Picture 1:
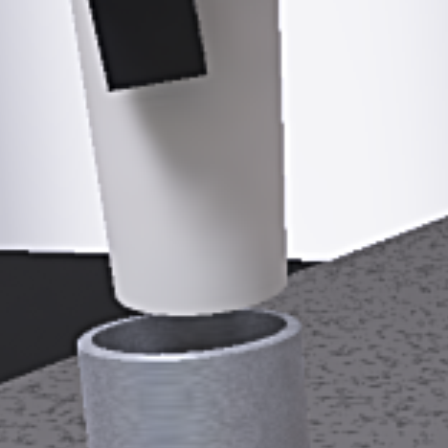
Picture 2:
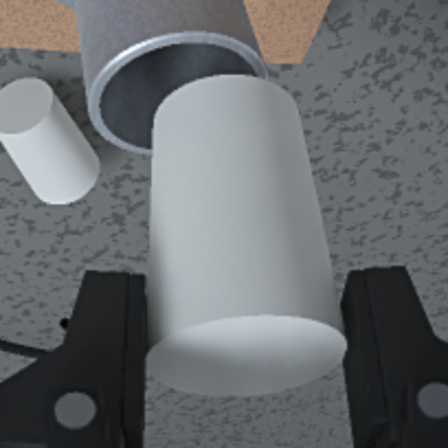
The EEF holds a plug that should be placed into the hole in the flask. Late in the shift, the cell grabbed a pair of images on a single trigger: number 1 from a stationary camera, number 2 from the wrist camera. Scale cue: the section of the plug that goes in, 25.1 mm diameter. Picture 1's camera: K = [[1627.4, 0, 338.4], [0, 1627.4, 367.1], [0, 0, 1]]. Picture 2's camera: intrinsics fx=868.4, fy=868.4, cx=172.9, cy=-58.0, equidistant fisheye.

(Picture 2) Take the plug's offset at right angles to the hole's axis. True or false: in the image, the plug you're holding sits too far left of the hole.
False
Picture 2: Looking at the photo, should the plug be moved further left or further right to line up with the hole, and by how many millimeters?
Further left, 6.3 mm
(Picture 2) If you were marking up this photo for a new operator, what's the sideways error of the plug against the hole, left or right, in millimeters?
Right, 6.3 mm
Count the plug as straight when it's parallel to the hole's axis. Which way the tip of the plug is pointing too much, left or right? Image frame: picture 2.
It points too much to the right.
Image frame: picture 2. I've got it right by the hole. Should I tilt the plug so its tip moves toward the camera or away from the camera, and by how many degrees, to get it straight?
Tip toward the camera, 2°
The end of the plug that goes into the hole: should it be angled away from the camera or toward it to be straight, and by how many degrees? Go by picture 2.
Toward the camera, 2°
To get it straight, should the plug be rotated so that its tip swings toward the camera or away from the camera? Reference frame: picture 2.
Toward the camera
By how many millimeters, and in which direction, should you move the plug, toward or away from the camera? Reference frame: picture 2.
3.3 mm toward the camera
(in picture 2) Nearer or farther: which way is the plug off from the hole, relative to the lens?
Farther
